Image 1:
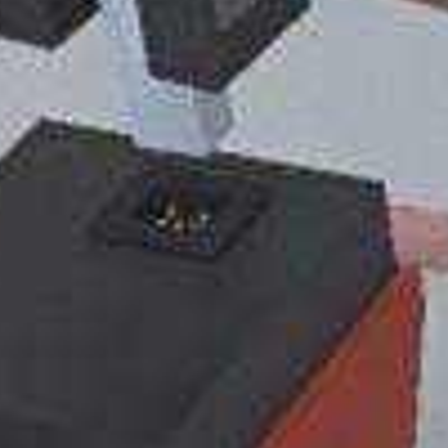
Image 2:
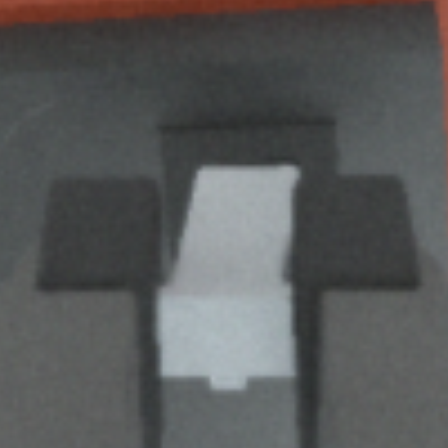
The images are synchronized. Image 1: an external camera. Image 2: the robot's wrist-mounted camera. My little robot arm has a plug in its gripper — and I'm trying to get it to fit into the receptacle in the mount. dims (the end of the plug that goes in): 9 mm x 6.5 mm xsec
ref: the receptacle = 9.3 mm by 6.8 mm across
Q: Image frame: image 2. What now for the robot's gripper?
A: Swing the plug's back end 3.5 deg to the right, pivoting on its leading end. Move the plug 3.0 mm away from the viewer. Then slide it straight in.

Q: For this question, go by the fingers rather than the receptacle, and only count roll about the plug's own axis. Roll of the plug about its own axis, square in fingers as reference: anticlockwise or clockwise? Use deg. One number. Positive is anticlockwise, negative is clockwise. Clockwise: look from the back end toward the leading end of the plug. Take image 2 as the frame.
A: 3.1

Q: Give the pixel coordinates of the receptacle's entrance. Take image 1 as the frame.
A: (180, 207)

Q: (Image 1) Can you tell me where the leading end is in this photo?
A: (186, 137)

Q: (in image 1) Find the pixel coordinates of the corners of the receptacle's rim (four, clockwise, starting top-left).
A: (158, 183), (234, 197), (202, 232), (126, 217)

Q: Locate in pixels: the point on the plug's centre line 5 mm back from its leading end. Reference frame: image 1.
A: (176, 96)

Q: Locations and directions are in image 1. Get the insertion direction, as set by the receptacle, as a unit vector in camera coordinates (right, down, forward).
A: [0.05, 0.78, 0.63]

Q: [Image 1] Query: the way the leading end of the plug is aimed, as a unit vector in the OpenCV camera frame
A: [0.10, 0.80, 0.59]

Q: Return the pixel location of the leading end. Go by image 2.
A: (251, 199)

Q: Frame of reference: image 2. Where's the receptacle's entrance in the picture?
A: (251, 194)

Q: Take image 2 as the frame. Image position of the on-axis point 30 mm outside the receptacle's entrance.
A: (243, 364)

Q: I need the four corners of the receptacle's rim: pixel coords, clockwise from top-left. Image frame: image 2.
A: (198, 163), (300, 158), (305, 225), (203, 229)

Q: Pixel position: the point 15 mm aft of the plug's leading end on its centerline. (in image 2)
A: (236, 278)

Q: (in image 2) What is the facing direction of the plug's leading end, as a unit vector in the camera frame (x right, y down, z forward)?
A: [0.16, -0.35, 0.92]

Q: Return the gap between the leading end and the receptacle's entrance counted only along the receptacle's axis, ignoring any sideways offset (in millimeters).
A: 7.0

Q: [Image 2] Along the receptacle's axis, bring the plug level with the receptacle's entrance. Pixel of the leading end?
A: (253, 164)

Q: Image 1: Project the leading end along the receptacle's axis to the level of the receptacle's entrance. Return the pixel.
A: (197, 192)
